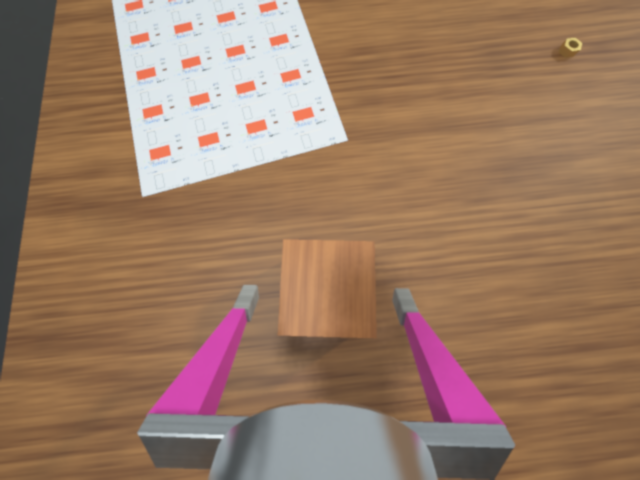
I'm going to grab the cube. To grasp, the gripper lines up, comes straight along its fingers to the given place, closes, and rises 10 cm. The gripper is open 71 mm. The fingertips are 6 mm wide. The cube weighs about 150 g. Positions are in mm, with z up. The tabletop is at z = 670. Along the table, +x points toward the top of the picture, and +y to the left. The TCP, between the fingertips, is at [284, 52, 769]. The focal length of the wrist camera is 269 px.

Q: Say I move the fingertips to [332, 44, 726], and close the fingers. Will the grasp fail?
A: Yes
